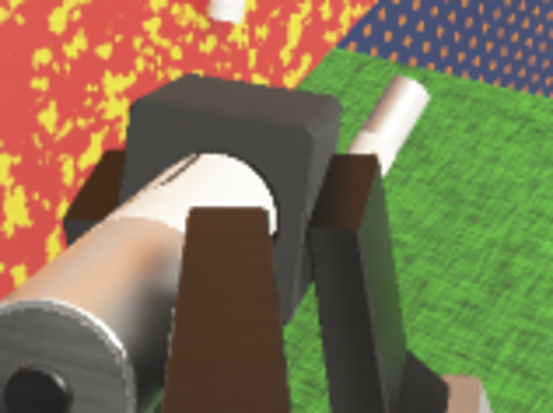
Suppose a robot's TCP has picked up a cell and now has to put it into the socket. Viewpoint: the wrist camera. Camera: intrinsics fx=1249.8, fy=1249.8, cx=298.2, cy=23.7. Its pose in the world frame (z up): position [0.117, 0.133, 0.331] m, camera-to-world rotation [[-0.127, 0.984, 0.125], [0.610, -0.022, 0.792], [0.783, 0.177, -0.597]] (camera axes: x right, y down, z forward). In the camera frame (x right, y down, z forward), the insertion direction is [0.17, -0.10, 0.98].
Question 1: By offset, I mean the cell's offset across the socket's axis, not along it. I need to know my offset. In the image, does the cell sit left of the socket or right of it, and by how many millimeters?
Right of it, 5.0 mm
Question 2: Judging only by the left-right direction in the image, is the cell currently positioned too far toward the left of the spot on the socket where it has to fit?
No
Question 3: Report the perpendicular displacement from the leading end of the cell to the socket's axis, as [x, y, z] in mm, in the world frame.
[6.4, -2.0, -3.7]
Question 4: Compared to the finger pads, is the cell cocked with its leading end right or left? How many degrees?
12 degrees right
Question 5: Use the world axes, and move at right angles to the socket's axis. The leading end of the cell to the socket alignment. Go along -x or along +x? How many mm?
6.4 mm +x
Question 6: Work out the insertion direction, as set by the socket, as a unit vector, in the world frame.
[0.00, 0.88, -0.47]
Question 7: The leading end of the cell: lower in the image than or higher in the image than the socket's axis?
Higher
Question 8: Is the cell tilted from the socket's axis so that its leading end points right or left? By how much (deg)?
0 degrees
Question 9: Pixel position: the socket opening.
(215, 216)
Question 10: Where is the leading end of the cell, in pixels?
(212, 216)
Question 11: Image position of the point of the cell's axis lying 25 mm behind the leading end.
(163, 267)
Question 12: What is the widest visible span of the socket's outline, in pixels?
131
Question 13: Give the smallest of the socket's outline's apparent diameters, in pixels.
124
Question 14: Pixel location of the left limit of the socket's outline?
(152, 213)
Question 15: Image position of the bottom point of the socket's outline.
(215, 279)
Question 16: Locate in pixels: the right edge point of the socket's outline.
(279, 218)
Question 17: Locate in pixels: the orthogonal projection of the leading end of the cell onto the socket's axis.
(178, 254)
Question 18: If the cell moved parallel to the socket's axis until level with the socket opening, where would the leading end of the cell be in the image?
(245, 181)
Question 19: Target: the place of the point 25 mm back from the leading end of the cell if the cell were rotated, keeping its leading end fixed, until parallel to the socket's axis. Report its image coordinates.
(163, 267)
